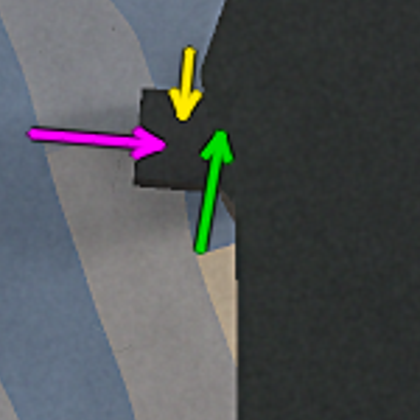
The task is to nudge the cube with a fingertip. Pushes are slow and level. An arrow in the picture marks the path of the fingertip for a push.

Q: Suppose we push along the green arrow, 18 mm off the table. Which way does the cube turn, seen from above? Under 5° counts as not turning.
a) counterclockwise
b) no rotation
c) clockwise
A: a
